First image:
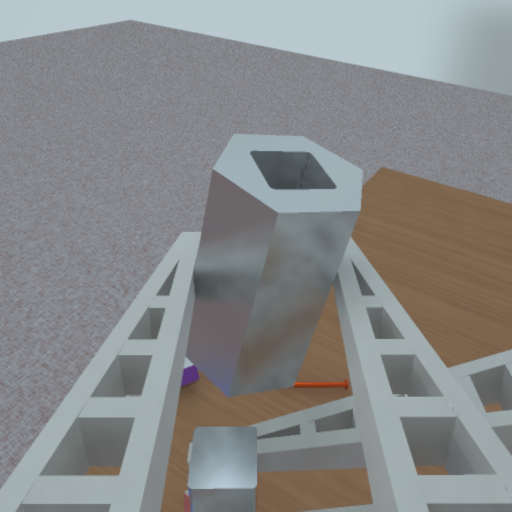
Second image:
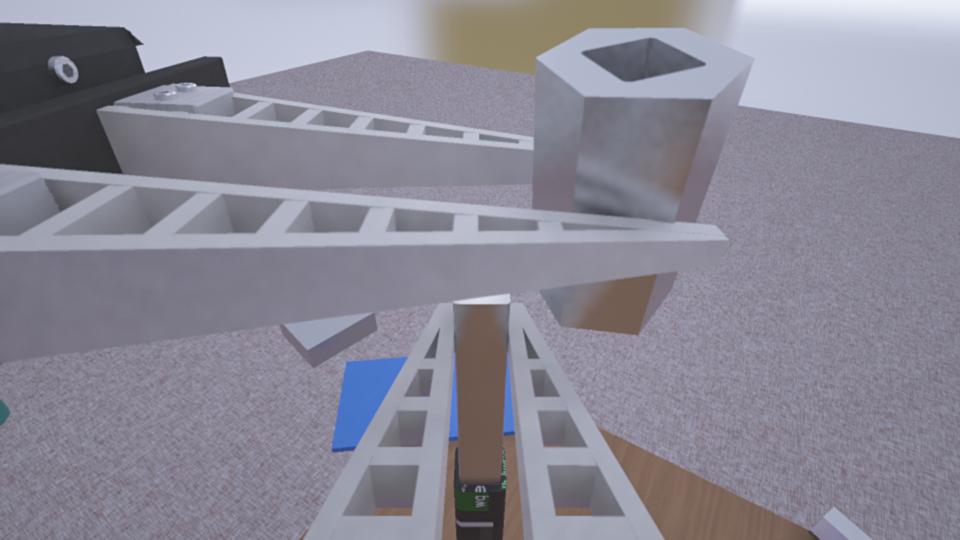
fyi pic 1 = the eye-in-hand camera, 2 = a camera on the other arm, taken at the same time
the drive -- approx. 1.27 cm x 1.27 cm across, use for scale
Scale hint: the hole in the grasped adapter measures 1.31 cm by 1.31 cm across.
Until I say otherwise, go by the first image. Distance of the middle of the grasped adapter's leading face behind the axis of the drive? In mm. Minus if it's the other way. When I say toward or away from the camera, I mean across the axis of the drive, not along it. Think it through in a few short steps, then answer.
The first image: leading end at [243, 344], drive at [224, 455]
The second image: leading end at [598, 284], drive at [481, 286]
Let g be the gap along the axis, d the offset away from the first image's camera, and s the offset to the right in the first image
s ≈ 5.0 mm
In the first image it looks 22.7 mm out along the axis: 0.56 g + 0.83 d - 0.03 s = 22.7
In the second image it looks 0.8 mm out along the axis: 0.81 g + 0.05 d - 0.58 s = 0.8
Solving: g = 3.0 mm, d = 25.5 mm
Final answer: +25.5
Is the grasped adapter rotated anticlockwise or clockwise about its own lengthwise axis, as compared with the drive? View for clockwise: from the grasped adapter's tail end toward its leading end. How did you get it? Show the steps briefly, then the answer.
Across its leading end, its midline runs from [184, 351] to [298, 337]
Matched to the drive, that would run from [183, 335] to [302, 352]
So it's rolled about 19° anticlockwise
Final answer: Anticlockwise
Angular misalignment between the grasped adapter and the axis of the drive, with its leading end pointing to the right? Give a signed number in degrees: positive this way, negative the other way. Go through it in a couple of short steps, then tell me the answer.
Leading end at [243, 344]
30 mm back along its center line: [271, 245]
If it were straight, that would be at [241, 237]
The difference has a component of 28.9 px to the right
At about 4.91 px/mm, that's 28.9 / 4.91 = 5.9 mm
Its tail end leans asin(5.9 / 30) = 11° that way, so its leading end points to the left
Final answer: -11
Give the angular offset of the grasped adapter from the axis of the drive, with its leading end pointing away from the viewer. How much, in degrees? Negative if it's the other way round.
+5
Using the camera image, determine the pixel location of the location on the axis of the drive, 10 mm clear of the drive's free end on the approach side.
[222, 421]
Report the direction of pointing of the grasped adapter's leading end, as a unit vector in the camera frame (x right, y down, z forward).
[-0.20, 0.82, 0.53]
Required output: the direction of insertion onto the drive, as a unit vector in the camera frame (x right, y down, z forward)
[0.00, 0.87, 0.49]
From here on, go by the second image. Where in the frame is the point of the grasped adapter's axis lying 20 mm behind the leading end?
[612, 212]
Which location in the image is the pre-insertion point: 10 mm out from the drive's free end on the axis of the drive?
[481, 249]
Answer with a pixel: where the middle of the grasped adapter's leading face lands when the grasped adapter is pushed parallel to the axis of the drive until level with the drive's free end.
[596, 295]
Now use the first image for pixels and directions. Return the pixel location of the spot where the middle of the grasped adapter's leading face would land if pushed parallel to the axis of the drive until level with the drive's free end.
[244, 353]
